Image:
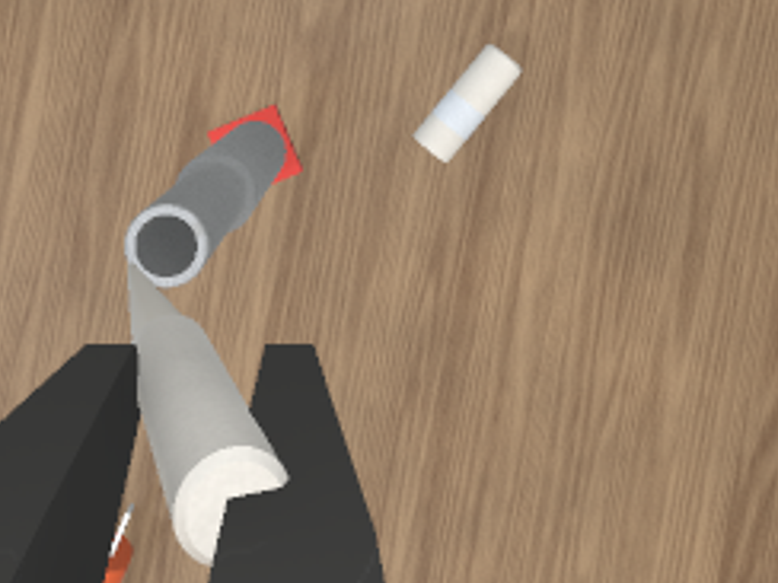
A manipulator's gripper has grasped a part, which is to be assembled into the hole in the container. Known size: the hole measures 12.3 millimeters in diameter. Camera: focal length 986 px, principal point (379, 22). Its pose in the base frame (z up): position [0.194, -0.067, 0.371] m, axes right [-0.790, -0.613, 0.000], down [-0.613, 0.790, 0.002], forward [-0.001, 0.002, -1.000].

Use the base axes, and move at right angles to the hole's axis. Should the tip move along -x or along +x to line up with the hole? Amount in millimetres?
2.3 mm -x

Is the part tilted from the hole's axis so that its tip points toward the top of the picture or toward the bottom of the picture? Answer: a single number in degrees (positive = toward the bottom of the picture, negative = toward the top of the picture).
0.8

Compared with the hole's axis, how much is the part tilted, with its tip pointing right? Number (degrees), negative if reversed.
-19.4

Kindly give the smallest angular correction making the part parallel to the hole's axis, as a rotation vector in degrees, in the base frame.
[-13, 15, 0]

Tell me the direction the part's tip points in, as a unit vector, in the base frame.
[0.25, 0.21, -0.94]

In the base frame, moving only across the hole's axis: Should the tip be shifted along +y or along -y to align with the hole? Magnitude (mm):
5.2 mm -y

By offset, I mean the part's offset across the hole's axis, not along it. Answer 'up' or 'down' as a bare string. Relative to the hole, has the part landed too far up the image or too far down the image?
down

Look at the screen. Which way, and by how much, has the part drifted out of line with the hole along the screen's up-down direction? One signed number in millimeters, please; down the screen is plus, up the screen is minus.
+2.7 mm
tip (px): (131, 268)
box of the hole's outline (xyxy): [134, 214, 197, 277]
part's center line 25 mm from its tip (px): (146, 301)
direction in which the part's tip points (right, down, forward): [-0.33, 0.01, 0.94]
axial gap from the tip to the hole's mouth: 6.6 mm
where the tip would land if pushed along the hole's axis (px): (140, 259)
